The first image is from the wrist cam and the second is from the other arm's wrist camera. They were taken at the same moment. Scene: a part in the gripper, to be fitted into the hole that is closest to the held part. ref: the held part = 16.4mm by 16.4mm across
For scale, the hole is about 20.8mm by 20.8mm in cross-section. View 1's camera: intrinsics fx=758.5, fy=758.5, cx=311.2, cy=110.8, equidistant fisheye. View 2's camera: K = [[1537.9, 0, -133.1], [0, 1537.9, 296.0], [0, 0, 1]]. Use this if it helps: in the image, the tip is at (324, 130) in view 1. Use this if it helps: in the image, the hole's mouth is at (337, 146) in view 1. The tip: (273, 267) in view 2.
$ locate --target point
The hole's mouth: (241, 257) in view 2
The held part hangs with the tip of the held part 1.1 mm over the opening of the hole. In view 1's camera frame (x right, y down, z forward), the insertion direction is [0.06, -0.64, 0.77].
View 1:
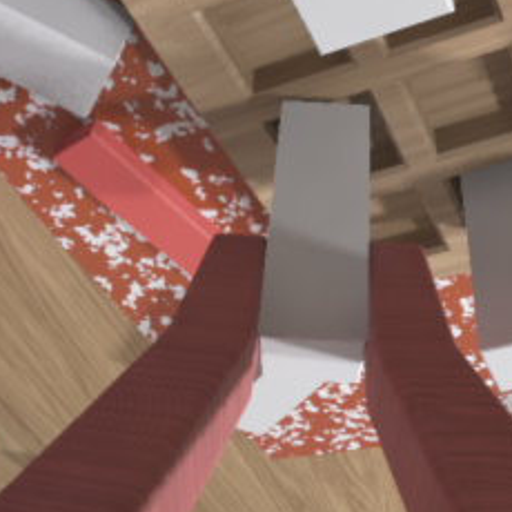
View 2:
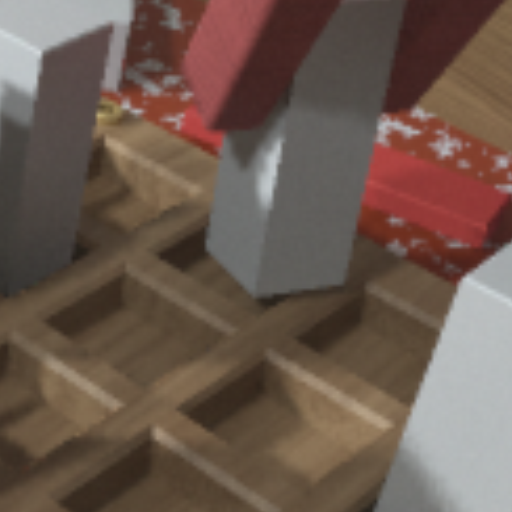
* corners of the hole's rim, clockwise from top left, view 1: (268, 125), (366, 94), (403, 167), (312, 193)
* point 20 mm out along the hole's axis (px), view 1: (334, 220)
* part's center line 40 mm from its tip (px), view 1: (314, 310)
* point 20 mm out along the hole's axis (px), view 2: (268, 156)
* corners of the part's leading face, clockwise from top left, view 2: (205, 249), (291, 237), (343, 286), (253, 299)
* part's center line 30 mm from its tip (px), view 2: (304, 100)
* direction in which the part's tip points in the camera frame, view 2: [-0.02, 0.85, 0.53]
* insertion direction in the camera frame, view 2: [-0.06, 0.79, 0.61]
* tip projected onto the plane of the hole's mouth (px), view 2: (271, 272)
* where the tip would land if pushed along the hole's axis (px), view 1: (324, 127)

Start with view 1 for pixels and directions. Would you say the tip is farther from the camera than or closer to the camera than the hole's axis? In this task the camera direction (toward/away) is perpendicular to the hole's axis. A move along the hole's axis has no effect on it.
closer

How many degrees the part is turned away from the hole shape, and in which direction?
26° clockwise

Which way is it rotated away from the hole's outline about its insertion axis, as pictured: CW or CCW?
CW

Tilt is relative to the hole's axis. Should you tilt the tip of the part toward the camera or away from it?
away

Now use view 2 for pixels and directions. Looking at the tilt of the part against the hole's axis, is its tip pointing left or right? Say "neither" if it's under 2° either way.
right

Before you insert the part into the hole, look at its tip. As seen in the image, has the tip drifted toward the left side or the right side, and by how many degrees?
The right side, 4 degrees
